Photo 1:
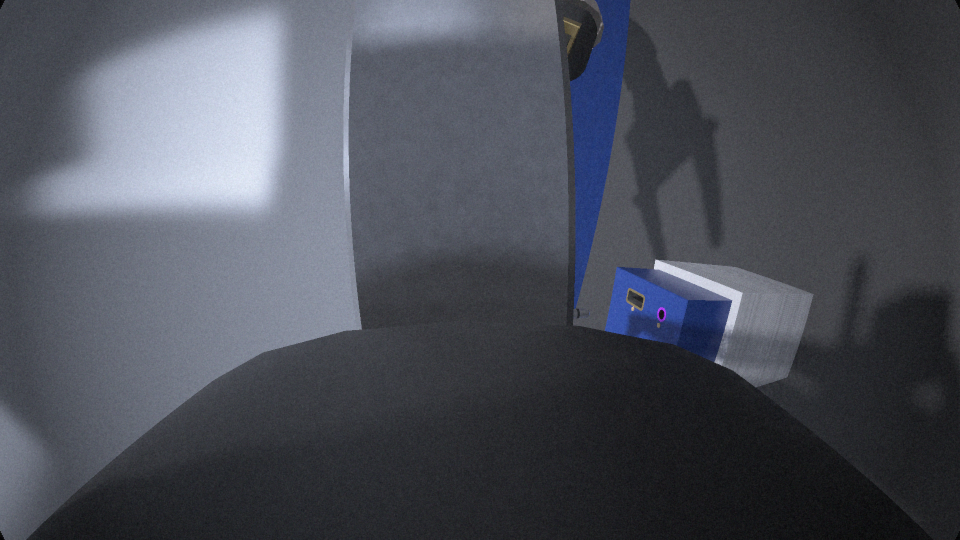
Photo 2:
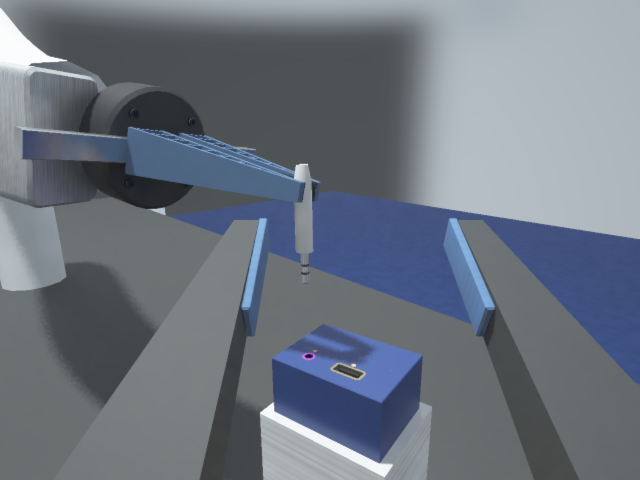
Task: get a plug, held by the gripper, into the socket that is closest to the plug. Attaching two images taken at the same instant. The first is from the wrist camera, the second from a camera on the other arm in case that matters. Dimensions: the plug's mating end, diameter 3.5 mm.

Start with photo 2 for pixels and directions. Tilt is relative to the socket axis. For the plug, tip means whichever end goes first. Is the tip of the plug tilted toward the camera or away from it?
toward

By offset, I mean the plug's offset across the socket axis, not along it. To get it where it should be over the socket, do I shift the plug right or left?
right

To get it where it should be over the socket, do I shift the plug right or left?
right

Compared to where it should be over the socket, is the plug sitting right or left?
left
